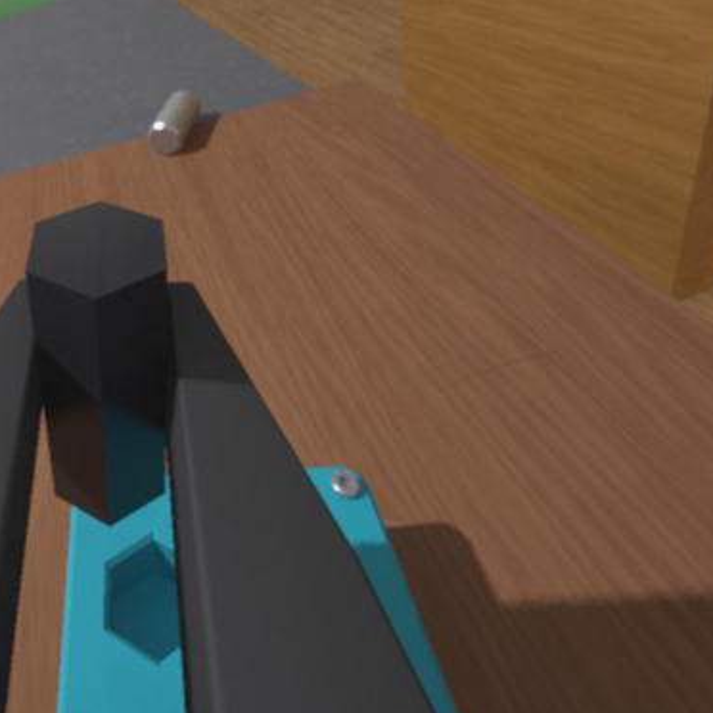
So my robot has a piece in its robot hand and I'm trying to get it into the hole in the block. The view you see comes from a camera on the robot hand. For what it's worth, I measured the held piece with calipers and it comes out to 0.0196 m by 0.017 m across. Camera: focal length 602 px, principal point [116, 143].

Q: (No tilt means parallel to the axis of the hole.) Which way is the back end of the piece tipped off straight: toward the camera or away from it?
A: The back end is tipped toward the camera.
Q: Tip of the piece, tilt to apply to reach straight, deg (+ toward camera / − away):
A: 2°
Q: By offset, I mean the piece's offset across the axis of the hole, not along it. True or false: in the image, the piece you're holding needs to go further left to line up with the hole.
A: False
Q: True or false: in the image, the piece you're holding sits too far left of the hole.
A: True
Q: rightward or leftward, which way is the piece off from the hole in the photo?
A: leftward
